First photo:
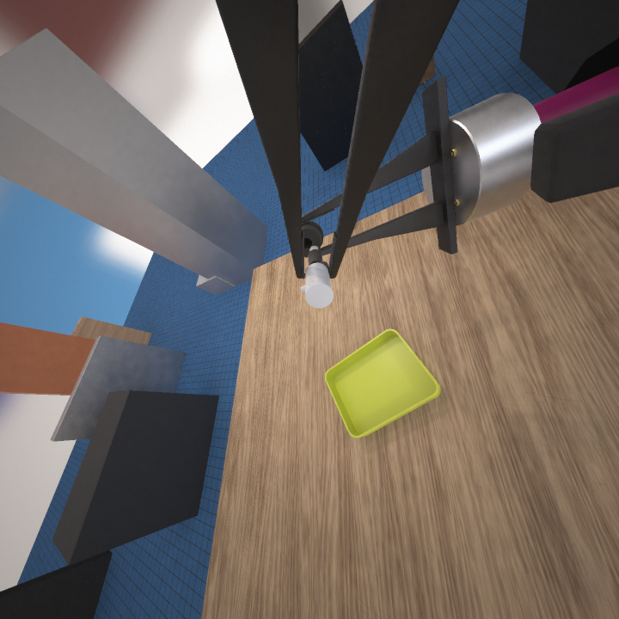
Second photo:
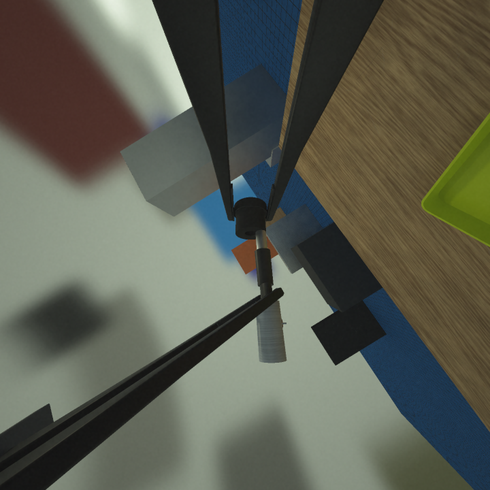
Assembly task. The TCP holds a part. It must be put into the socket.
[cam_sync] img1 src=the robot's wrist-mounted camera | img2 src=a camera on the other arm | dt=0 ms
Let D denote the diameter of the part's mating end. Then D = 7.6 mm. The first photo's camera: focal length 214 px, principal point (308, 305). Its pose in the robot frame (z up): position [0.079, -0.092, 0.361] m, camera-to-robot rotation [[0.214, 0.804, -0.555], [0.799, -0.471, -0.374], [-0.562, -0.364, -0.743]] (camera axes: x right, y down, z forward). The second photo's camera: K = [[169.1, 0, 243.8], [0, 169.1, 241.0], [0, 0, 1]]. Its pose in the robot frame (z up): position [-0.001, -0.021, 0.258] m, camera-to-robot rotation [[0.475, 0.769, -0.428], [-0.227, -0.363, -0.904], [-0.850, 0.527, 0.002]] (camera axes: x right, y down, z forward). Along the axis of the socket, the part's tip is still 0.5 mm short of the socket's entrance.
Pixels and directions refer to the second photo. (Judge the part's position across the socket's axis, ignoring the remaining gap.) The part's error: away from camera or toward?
Toward the camera.
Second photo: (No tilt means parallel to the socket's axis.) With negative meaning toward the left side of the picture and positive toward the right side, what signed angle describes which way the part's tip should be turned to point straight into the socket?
+2°
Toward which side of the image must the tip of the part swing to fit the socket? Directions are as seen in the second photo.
Right
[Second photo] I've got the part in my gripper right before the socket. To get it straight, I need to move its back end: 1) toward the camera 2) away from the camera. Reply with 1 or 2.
2
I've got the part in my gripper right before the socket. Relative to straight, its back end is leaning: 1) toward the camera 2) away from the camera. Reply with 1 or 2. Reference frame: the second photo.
1
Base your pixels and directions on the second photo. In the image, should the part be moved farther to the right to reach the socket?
No
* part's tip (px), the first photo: (314, 250)
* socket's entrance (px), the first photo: (306, 243)
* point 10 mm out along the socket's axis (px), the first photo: (305, 247)
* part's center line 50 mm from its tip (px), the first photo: (317, 274)
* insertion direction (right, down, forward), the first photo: [0.09, -0.53, 0.85]
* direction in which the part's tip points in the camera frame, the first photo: [-0.01, -0.52, 0.85]
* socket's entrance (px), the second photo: (250, 233)
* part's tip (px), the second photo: (260, 232)
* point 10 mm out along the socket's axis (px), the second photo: (250, 246)
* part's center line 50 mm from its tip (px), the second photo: (267, 304)
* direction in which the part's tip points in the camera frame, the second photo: [-0.04, -0.89, 0.46]
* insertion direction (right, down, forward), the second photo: [0.00, -0.93, 0.37]
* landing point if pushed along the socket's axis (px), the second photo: (260, 231)
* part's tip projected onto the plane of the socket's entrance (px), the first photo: (314, 249)
